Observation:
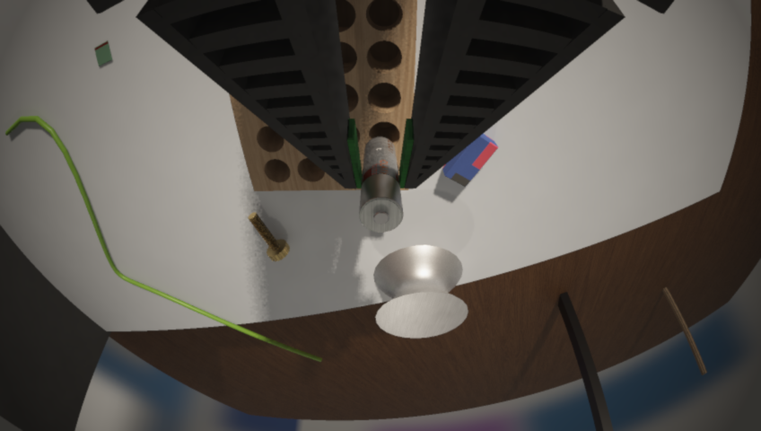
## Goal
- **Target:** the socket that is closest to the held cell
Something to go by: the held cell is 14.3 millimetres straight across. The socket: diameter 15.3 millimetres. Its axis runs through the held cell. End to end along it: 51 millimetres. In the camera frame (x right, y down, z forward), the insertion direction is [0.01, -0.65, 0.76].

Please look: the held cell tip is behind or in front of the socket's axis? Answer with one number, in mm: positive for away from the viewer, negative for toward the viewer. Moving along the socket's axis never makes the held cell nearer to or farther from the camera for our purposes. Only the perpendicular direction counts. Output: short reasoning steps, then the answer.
Tip at (379, 150), socket at (384, 135)
Gap along the axis ≈ 11.6 mm
Pushed straight in, it lands at (380, 139)
Its miss has a component of 4.2 px away from the viewer
Scale that way ≈ 1.81 px/mm
Offset = 4.2 / 1.81 = 2.3 mm
Answer: 2.3
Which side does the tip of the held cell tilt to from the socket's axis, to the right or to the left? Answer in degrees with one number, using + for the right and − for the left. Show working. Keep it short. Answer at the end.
Tip at (379, 150)
50 mm back along its center line: (381, 216)
If it were straight, that would be at (378, 223)
The difference has a component of 2.9 px to the right
At about 3.09 px/mm, that's 2.9 / 3.09 = 0.9 mm
Its tail end leans asin(0.9 / 50) = 1° that way, so its tip points to the left
Answer: -1
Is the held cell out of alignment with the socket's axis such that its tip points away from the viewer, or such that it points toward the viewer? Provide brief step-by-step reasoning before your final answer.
If it were straight, the held cell would be seen about 28° from end-on
It's seen about 25° from end-on
Its tail end leans 28 - 25 = 3° toward the viewer, so its tip points away from the viewer
Answer: Away
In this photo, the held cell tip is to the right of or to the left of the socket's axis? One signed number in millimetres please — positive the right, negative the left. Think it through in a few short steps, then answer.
Tip at (379, 150), socket at (384, 135)
Gap along the axis ≈ 11.6 mm
Pushed straight in, it lands at (380, 139)
Its miss has a component of 4.1 px to the left
Scale that way ≈ 2.03 px/mm
Offset = 4.1 / 2.03 = 2.0 mm
Answer: -2.0
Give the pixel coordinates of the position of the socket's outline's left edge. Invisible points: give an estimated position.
(368, 135)
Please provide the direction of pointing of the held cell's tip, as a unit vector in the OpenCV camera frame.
[-0.01, -0.60, 0.80]
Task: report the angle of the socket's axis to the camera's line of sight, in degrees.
25
